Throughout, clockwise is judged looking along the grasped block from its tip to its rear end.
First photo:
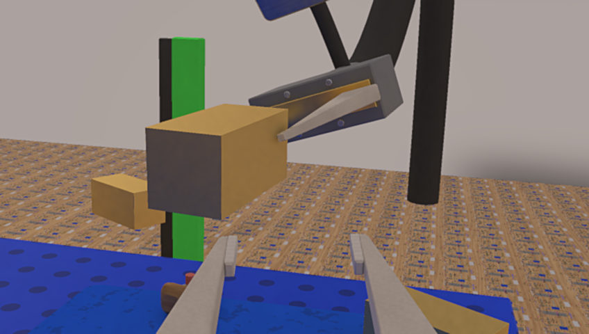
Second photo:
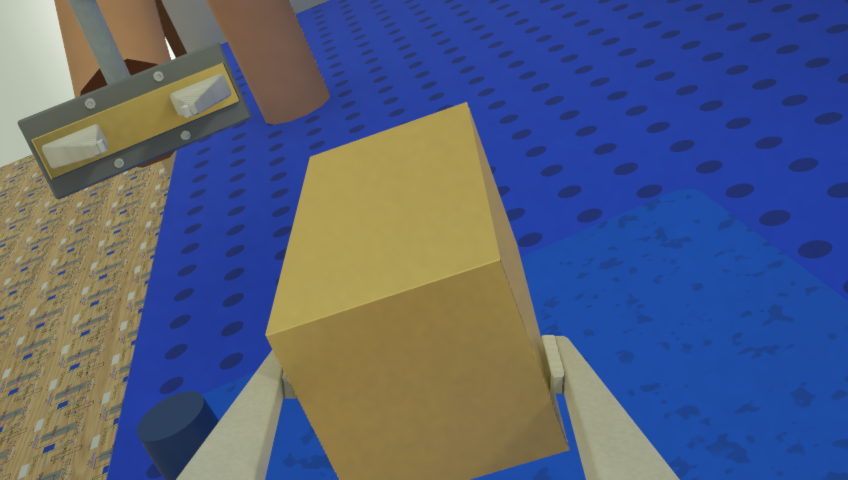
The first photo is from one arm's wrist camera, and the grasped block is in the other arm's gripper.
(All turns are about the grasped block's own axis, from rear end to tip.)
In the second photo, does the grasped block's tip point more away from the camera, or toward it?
Away
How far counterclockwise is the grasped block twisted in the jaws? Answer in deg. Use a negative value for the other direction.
-19
